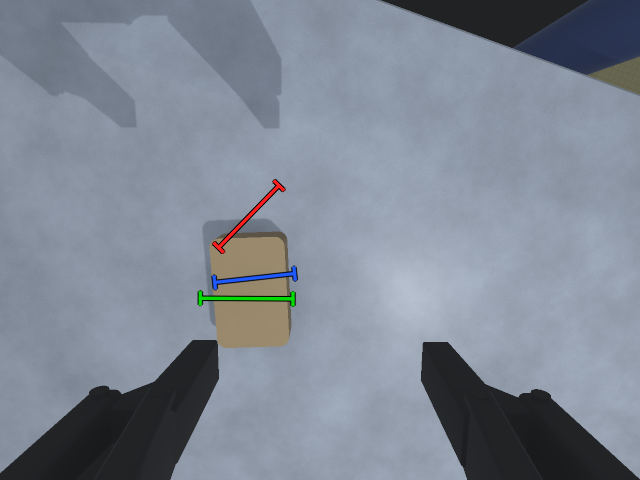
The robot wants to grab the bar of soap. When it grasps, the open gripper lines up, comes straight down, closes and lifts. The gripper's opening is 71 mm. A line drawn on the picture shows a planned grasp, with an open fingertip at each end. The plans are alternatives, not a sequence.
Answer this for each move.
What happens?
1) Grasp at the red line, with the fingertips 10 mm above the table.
A finger hits the bar of soap on the way in.
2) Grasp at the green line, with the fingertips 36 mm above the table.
The fingers miss it, and close on air.
